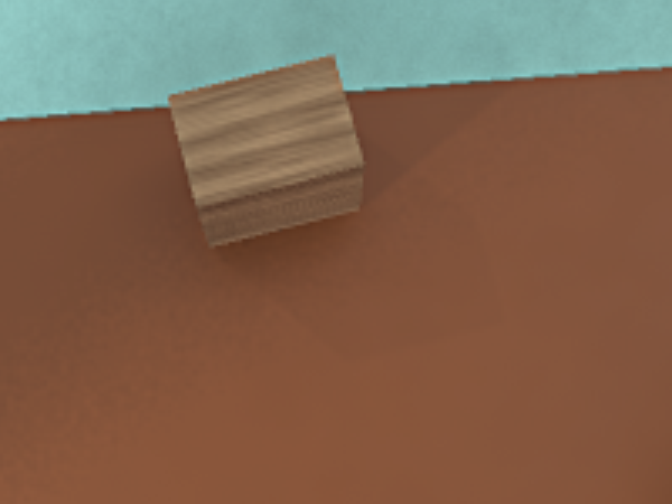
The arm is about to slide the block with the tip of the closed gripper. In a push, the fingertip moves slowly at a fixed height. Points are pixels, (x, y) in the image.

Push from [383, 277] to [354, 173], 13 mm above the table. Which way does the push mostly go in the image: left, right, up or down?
up

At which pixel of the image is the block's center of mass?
[268, 155]

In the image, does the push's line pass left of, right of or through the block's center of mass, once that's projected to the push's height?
Right of it

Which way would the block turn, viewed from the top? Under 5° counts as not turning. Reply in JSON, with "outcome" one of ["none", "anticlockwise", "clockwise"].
{"outcome": "anticlockwise"}
